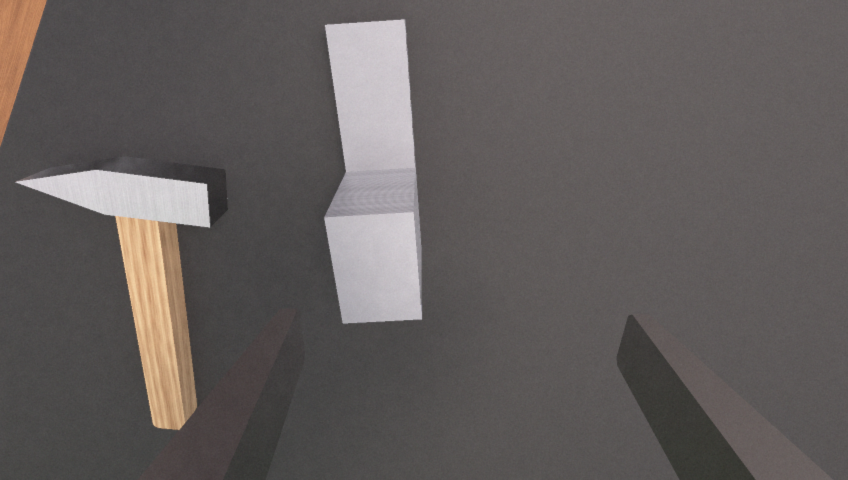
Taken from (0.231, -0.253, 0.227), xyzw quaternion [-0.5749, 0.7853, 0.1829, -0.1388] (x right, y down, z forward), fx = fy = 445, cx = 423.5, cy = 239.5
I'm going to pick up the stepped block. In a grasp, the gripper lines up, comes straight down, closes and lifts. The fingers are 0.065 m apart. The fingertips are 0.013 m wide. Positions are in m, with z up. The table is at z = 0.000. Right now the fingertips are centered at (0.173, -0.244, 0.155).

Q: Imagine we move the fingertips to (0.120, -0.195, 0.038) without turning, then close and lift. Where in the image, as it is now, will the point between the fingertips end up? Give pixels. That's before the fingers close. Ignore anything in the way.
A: (376, 291)

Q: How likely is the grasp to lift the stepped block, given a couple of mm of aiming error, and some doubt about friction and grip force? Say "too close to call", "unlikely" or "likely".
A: too close to call

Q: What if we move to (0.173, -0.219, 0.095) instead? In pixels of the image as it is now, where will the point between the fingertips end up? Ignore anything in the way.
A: (373, 237)

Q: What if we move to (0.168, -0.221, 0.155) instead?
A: (366, 379)
